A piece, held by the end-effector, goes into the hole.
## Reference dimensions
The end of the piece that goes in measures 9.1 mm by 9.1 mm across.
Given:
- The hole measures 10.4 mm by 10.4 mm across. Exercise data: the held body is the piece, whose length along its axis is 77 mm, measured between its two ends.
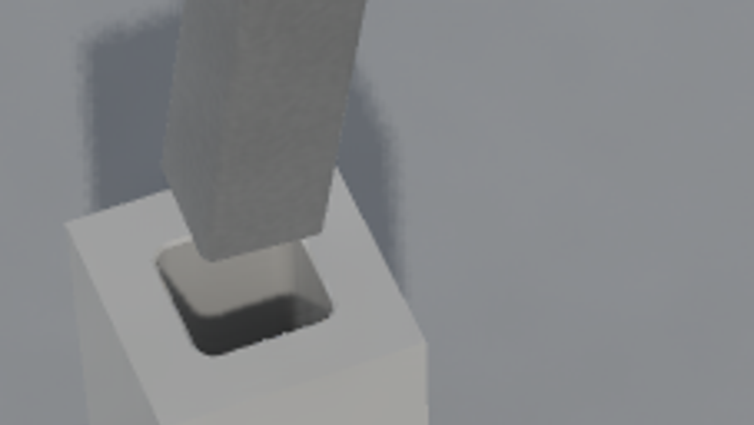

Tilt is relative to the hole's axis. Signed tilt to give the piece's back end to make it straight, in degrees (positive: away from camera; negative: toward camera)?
+5°
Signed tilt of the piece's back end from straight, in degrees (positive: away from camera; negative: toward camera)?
-5°
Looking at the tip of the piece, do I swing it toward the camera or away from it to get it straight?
Toward
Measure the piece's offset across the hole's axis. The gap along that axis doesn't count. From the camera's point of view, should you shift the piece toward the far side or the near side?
The far side
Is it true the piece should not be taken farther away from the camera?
No
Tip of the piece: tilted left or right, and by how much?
Left by 8°
